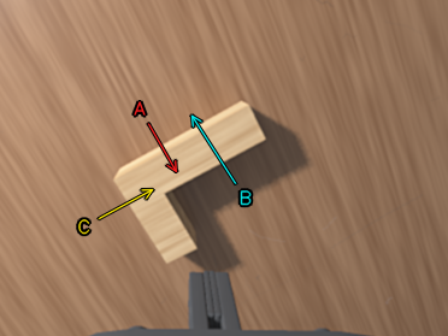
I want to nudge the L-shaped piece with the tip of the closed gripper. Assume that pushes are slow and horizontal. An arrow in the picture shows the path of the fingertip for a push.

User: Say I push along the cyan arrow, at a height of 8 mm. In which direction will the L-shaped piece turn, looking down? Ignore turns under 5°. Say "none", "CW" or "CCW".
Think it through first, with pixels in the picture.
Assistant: The push goes from [235, 183] to [192, 115].
In the picture, it goes mostly up.
The center of mass is at [180, 176].
The push's line passes right of the center of mass.
Pushing up, right of the center of mass, turns it counterclockwise.
Answer: CCW
